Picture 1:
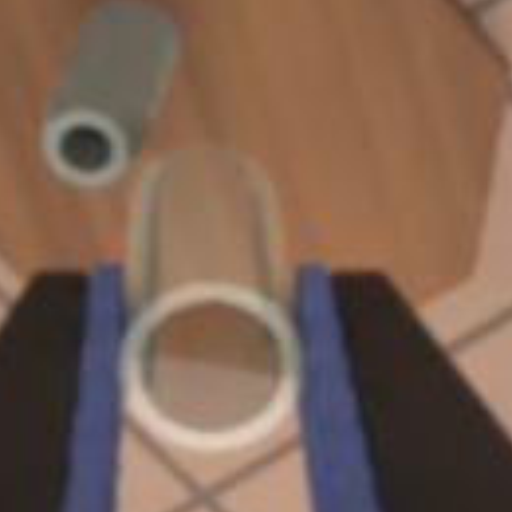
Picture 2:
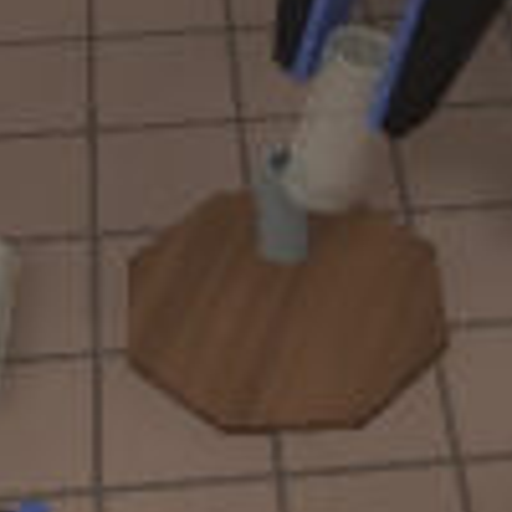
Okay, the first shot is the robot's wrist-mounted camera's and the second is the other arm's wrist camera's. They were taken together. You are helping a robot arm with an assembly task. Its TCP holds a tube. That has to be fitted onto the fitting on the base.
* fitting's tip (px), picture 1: (85, 148)
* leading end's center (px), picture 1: (204, 210)
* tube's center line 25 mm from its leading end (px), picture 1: (210, 352)
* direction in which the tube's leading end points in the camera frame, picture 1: [0.00, -0.23, 0.97]
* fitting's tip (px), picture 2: (283, 161)
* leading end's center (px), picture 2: (319, 189)
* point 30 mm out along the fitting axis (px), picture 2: (279, 12)
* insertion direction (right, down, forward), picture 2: [0.01, 0.72, 0.70]
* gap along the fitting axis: 1.9 mm
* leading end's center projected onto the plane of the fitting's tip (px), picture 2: (319, 198)
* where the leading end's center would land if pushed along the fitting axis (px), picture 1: (207, 197)
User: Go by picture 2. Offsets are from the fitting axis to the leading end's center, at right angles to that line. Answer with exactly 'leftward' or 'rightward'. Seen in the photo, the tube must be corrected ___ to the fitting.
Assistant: leftward
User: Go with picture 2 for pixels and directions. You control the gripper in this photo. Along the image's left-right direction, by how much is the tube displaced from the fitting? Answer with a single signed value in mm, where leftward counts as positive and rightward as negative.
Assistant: -5.7 mm
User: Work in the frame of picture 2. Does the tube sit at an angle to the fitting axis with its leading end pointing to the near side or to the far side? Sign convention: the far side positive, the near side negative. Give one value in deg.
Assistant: -4
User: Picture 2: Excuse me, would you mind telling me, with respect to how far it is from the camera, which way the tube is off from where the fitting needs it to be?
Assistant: Too near the camera
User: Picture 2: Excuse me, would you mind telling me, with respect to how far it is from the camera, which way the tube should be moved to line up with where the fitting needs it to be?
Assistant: Farther from the camera
